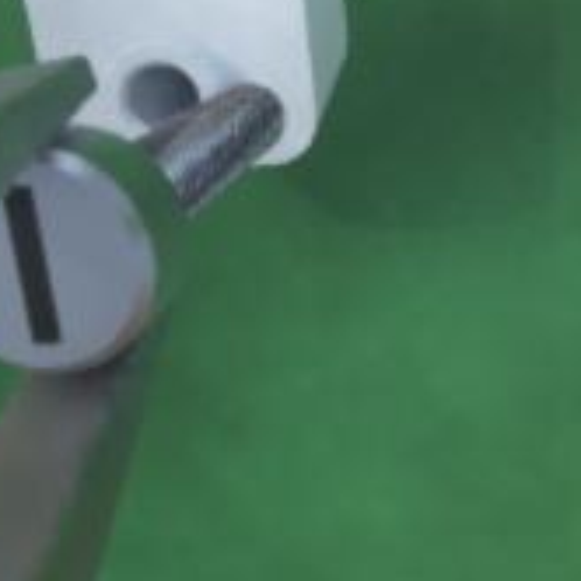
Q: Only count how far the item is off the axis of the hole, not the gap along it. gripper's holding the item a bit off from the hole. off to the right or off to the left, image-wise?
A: to the right
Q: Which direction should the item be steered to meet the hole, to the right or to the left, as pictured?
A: It should be steered to the left.
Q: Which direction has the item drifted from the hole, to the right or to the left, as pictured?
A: It has drifted to the right.
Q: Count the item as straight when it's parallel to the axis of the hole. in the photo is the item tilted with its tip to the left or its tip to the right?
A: right
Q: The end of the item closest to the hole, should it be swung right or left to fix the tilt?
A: It should be swung left.
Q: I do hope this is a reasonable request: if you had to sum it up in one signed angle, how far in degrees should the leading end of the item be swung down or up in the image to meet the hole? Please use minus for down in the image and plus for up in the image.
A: +10°
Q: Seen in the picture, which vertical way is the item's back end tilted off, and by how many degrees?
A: Up, 10°
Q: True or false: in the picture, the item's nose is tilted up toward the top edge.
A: False
